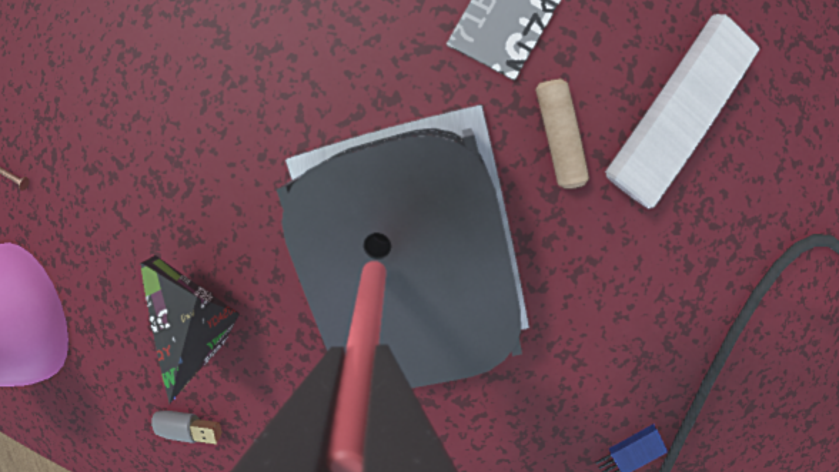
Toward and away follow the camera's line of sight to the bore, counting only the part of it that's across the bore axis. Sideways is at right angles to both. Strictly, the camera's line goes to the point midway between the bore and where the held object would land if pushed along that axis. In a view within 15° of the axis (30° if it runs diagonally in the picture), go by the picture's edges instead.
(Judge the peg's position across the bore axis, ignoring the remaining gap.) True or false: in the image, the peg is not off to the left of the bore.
True
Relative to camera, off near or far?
Far
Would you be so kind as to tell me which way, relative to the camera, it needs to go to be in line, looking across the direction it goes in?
Toward the camera
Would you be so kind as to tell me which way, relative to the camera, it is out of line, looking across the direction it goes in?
Away from the camera
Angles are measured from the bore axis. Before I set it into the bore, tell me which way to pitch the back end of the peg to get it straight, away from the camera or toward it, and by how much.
Toward the camera by 1.6°
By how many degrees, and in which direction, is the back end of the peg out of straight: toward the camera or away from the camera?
1.6°, away from the camera
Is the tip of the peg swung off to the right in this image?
No.
